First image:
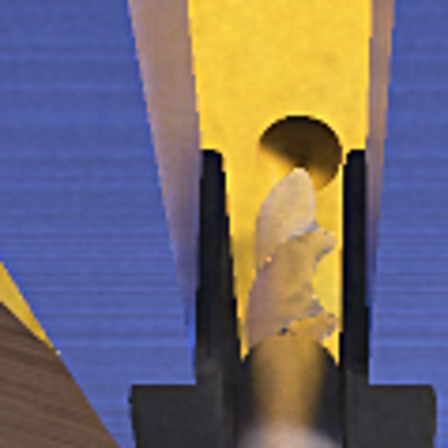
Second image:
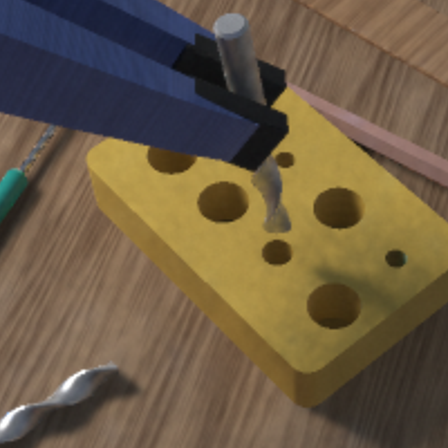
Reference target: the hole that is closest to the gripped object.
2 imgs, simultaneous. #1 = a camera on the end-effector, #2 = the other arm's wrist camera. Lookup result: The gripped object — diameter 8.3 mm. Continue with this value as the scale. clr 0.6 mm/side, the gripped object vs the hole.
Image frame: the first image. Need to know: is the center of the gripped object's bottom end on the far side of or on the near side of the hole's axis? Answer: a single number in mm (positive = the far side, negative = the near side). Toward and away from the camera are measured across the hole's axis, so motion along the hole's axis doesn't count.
0.3
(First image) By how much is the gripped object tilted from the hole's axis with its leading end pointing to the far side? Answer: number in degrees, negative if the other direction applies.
7
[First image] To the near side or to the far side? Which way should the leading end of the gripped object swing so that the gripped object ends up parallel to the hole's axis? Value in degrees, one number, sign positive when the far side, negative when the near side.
-7
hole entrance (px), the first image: x=299, y=155
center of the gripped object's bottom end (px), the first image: x=295, y=206
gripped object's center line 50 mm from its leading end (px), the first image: x=287, y=415
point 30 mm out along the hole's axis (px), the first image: x=291, y=286
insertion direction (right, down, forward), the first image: [0.01, -0.57, 0.82]
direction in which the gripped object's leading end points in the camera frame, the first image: [0.00, -0.46, 0.89]
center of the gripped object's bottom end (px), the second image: x=277, y=228
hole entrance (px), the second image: x=277, y=252
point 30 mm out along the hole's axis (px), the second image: x=275, y=189
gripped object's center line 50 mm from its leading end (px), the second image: x=249, y=107
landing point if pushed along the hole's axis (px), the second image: x=278, y=252
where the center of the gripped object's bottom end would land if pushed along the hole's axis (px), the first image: x=298, y=157
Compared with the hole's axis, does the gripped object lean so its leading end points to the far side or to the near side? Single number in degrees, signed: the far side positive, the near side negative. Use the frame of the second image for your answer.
-1
